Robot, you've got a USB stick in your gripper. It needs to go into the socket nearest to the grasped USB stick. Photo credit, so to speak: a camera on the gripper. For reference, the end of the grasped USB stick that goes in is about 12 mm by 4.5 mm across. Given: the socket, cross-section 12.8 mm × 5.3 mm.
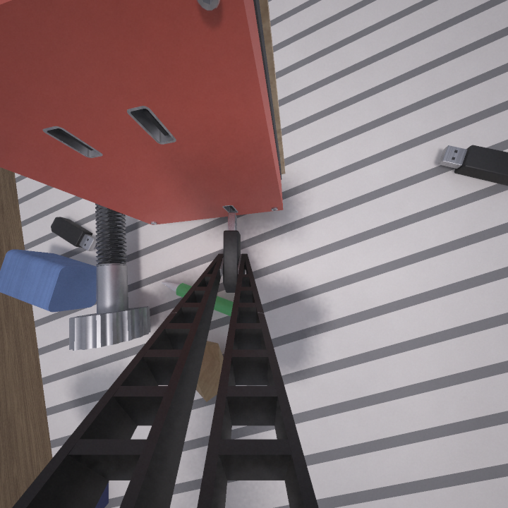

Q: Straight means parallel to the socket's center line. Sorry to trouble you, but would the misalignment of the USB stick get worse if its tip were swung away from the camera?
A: No

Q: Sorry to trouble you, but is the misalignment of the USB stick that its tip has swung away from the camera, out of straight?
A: No

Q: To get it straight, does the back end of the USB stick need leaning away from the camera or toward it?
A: Toward the camera

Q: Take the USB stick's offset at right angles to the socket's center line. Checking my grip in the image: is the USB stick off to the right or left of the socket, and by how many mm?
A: Right, 1.2 mm

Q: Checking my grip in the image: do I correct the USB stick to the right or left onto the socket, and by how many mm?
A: Left, 1.2 mm

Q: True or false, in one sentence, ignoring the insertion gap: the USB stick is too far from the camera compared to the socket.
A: True, it is too far from the camera.

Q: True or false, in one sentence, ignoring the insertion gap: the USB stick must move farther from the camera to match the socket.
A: False, it must not move farther from the camera.

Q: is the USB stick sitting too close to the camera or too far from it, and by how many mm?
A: too far from the camera, 3.0 mm

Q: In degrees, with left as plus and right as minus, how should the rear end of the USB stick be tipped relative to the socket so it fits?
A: -3°

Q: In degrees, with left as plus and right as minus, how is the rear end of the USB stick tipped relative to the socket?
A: +3°
